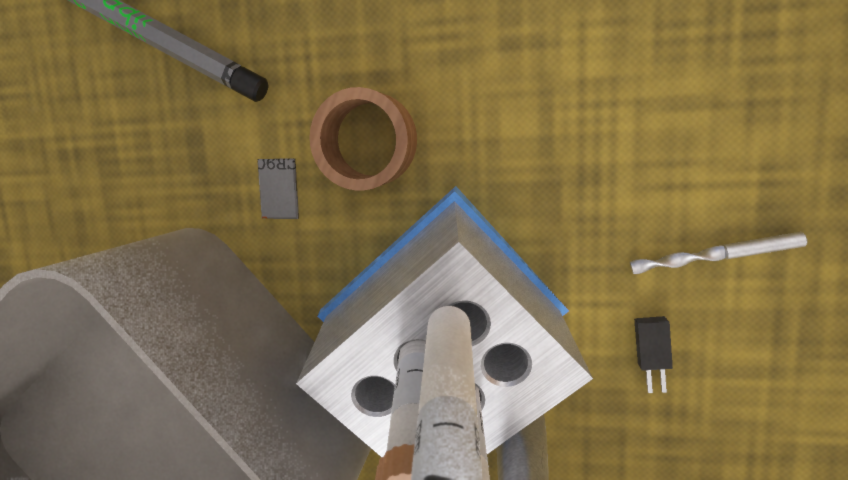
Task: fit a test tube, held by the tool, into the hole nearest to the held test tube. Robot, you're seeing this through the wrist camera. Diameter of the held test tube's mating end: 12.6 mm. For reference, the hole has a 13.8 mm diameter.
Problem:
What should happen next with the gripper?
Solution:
Swing the test tube's rear end 4° away from the camera, pivoting on its tip. Move the test tube 4.7 mm right and 1.2 mm away from the camera. Then push it straight in.
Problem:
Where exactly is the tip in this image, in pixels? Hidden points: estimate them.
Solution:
(448, 324)
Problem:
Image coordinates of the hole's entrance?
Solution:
(464, 324)
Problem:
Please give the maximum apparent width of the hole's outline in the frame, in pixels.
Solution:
45 px
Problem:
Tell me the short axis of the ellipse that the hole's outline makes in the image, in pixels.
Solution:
40 px
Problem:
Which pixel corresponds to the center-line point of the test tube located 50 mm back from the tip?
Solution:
(447, 425)
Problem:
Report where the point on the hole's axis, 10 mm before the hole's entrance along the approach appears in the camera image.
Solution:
(466, 341)
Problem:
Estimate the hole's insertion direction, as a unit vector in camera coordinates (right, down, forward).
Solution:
[0.05, -0.33, 0.94]
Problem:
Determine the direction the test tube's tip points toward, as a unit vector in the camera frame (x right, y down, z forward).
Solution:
[0.07, -0.27, 0.96]
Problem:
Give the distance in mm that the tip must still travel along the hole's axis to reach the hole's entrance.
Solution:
1.6 mm
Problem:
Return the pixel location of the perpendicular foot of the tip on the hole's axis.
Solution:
(464, 326)
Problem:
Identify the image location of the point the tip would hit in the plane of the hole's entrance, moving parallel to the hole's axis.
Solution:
(448, 321)
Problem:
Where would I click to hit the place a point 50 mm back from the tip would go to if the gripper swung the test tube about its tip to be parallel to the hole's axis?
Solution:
(453, 438)
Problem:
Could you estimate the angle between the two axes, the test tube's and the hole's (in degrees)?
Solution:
4°
